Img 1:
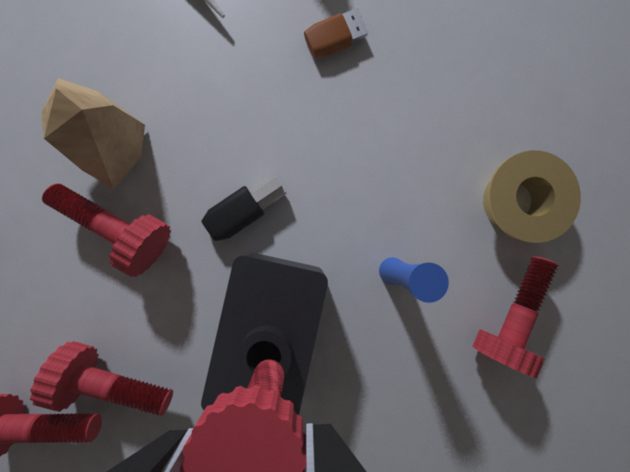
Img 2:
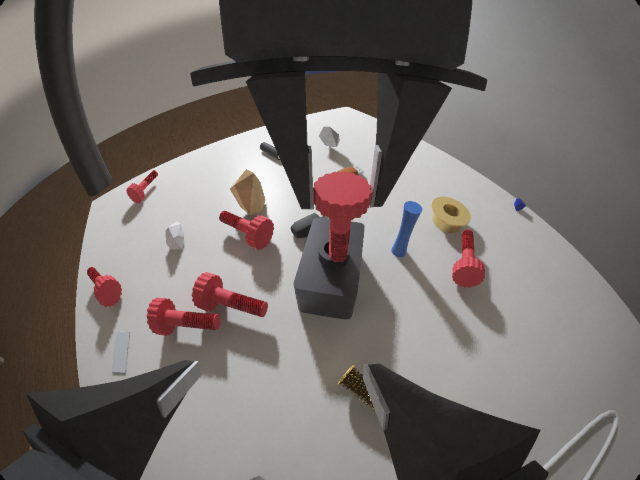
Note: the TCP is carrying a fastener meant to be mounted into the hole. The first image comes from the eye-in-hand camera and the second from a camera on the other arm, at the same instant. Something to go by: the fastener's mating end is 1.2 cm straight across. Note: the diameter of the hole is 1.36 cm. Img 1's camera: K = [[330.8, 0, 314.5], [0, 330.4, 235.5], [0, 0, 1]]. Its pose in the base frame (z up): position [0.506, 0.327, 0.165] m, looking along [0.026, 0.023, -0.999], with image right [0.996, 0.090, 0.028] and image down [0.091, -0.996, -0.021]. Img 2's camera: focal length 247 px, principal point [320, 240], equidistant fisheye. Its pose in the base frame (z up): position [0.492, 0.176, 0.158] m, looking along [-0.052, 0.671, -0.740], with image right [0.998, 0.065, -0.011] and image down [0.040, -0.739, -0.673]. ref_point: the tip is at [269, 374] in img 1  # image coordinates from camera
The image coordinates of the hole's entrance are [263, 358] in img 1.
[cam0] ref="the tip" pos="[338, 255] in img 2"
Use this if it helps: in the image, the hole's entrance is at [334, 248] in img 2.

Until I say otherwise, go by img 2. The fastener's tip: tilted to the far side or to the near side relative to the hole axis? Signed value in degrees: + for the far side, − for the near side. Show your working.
If it were straight, the fastener would be seen about 39° from end-on
It's seen about 39° from end-on
Its rear end leans 39 - 39 = 0°
Answer: 0
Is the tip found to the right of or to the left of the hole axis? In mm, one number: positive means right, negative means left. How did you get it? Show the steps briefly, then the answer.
Tip at [338, 255], hole at [334, 248]
Gap along the axis ≈ 0.2 mm
Pushed straight in, it lands at [338, 255]
Its miss has a component of 4.3 px right
Scale that way ≈ 1.55 px/mm
Offset = 4.3 / 1.55 = 2.8 mm
Answer: 2.8
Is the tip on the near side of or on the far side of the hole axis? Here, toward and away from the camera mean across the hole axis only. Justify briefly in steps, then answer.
Img 2: tip at [338, 255], hole at [334, 248]
Img 1: tip at [269, 374], hole at [263, 358]
Let g be the gap along the axis, d the offset away from img 2's camera, and s the offset to the right in img 2
s ≈ 2.8 mm
In img 2 it looks -4.4 mm out along the axis: 0.65 g + 0.76 d - 0.01 s = -4.4
In img 1 it looks 4.9 mm out along the axis: 0.34 g - 0.91 d - 0.22 s = 4.9
Solving: g = 0.3 mm, d = -6.0 mm
Answer: Near side
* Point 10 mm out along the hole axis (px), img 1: [260, 367]
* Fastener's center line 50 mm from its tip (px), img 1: [245, 458]
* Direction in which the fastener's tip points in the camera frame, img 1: [-0.03, 0.02, 1.00]
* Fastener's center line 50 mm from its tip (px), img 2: [342, 191]
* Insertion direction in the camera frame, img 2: [0.01, 0.67, 0.74]
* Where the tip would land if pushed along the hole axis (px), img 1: [269, 374]
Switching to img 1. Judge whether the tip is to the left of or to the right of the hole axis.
Right
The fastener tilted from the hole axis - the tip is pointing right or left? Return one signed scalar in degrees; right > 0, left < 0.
0
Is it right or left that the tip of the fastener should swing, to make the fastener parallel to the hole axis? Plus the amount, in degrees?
0 degrees
